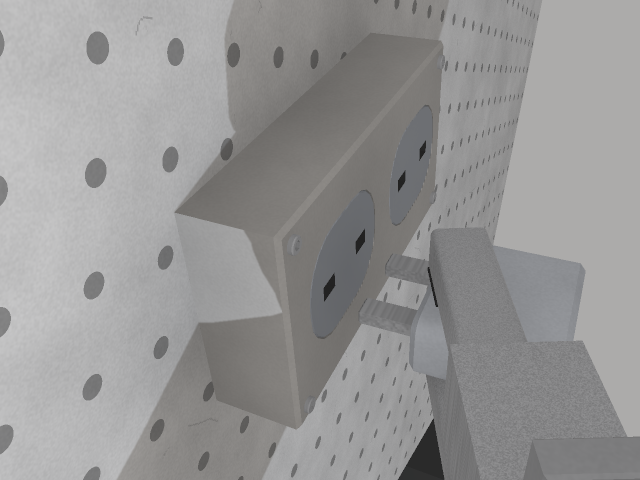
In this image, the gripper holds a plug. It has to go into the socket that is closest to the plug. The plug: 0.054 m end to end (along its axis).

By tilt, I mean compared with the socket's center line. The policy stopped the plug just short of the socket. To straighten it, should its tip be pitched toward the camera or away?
Its tip should be pitched away from the camera.
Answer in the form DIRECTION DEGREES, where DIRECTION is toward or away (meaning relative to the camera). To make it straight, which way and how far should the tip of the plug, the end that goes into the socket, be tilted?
away 1.5
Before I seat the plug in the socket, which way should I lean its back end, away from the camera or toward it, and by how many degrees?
Toward the camera, by 1.5 degrees.
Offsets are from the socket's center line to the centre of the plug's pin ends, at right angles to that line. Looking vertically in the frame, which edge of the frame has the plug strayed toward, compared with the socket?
The bottom edge
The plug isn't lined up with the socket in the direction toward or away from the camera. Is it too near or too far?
Too far
